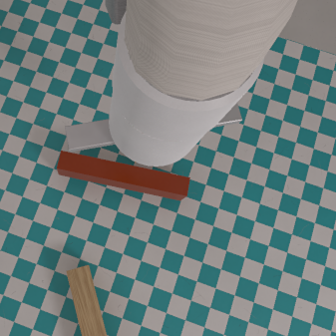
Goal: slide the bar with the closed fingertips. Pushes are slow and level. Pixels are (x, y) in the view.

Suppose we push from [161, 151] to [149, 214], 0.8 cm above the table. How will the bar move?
It slides, and turns clockwise by about 40° (seen from above).
